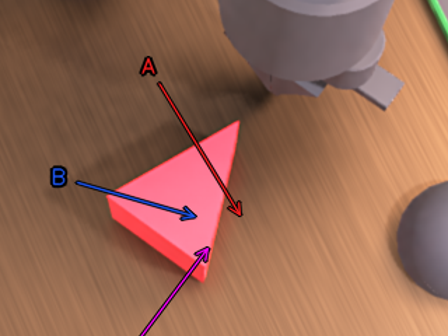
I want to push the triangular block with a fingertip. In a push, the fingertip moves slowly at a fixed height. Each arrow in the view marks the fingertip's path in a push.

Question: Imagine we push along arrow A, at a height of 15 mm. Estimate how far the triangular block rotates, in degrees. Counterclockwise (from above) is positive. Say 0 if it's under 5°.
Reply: -65

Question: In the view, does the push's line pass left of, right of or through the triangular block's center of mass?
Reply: Right of it

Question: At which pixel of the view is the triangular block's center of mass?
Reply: (183, 205)

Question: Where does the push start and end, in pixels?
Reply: From (159, 83) to (239, 214)
